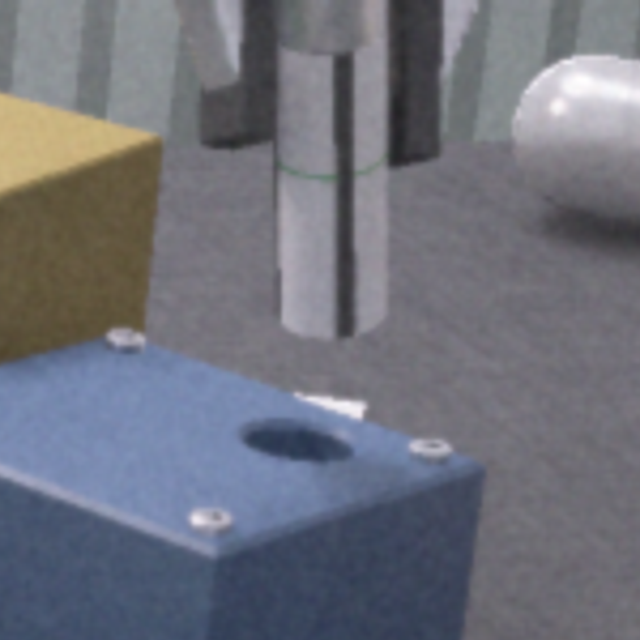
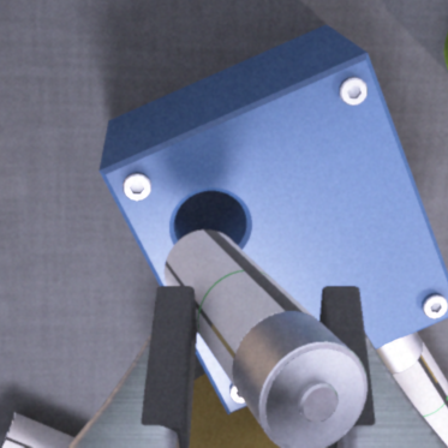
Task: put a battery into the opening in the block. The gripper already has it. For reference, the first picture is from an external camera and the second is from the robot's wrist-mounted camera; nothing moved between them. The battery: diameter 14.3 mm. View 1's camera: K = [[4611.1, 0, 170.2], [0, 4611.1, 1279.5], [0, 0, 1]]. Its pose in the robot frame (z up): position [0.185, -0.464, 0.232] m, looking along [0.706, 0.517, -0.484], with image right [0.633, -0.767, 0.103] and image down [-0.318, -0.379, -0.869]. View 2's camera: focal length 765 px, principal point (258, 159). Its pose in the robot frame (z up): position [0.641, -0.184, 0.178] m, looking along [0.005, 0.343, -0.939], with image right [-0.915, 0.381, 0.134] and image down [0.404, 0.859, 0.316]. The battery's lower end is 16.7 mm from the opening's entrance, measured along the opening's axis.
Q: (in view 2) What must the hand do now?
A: Tilt the battery's back end 13° to the left and 5° away from the viewer, pivoting on its tip. Shift the battery 2.9 mm to the right. Then slide it straight in.
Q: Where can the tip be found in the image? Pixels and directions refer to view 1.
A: (331, 313)
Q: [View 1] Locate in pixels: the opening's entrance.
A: (299, 440)
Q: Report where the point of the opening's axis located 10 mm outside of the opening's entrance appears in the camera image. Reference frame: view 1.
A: (308, 366)
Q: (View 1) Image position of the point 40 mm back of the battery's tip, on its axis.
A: (328, 25)
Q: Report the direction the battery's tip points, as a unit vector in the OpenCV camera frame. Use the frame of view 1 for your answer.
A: [0.03, 0.76, 0.65]
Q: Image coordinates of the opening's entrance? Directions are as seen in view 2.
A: (210, 226)
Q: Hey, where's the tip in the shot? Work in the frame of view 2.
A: (202, 267)
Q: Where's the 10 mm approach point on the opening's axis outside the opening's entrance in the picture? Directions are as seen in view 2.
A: (214, 247)
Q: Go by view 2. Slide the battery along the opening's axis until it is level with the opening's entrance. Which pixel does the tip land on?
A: (196, 230)
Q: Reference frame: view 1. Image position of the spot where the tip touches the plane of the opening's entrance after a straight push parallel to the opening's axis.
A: (315, 437)
